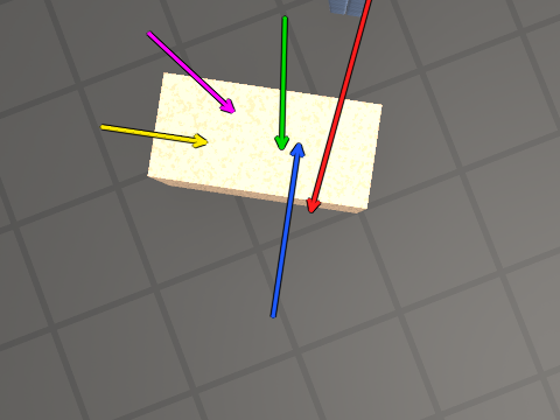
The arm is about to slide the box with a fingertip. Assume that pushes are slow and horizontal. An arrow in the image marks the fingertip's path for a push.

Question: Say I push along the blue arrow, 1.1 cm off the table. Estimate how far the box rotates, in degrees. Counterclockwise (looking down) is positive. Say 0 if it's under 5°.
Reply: 23
